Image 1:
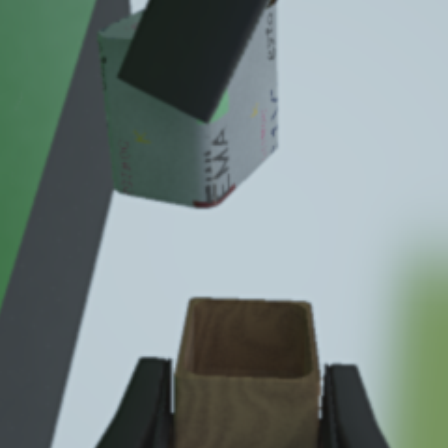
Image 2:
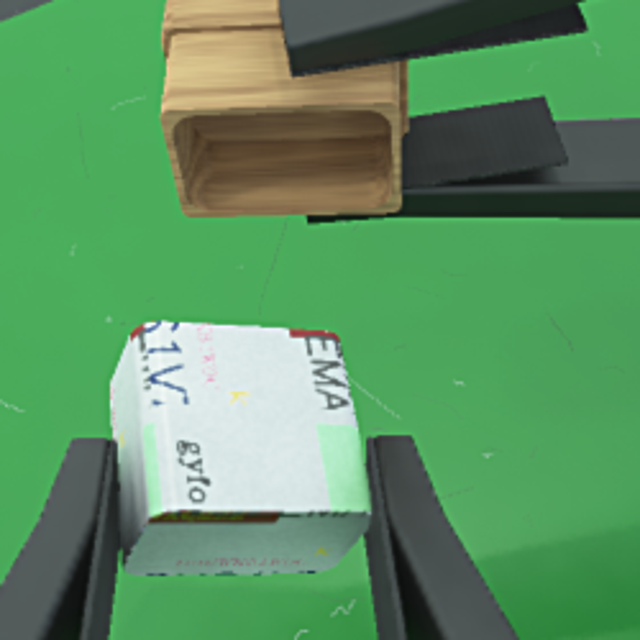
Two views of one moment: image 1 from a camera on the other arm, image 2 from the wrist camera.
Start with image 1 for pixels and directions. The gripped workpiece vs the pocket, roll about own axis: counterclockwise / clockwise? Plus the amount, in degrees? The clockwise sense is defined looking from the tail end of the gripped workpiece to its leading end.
Clockwise, 23.3°
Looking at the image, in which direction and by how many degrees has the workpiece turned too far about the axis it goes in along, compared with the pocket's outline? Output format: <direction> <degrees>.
clockwise 23.3
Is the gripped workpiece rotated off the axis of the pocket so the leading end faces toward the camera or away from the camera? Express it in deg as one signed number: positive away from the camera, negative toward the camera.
10.2
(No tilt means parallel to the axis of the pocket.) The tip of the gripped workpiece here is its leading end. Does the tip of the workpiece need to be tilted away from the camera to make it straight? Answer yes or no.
no
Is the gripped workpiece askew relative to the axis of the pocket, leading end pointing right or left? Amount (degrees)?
Right, 3.4°
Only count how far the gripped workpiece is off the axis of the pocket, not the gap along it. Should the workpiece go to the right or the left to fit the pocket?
It should go to the right.
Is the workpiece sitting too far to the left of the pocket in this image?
Yes
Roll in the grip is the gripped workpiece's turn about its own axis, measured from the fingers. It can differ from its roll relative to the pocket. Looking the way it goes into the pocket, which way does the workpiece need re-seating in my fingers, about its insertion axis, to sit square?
Counterclockwise
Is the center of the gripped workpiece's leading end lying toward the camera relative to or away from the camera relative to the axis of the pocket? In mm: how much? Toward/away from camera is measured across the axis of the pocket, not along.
Away, 8.6 mm
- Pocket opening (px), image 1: (249, 335)
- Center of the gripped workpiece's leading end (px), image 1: (200, 166)
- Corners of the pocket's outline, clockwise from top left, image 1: (195, 299), (305, 302), (314, 379), (180, 375)
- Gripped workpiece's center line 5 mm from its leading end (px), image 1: (198, 140)
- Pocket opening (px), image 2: (284, 163)
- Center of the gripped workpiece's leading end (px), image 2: (223, 364)
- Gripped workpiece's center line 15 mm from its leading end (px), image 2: (237, 460)
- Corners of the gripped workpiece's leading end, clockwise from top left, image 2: (136, 319), (346, 331), (300, 402), (104, 395)
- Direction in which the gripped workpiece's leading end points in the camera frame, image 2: [-0.13, -0.80, 0.58]
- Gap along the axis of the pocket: 28.5 mm
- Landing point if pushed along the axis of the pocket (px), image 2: (236, 207)
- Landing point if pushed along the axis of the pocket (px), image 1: (197, 314)
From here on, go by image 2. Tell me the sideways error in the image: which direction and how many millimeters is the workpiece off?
Left, 6.9 mm
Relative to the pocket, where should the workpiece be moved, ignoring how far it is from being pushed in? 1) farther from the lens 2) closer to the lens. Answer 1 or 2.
2
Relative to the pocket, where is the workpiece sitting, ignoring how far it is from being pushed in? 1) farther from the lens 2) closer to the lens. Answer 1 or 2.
1
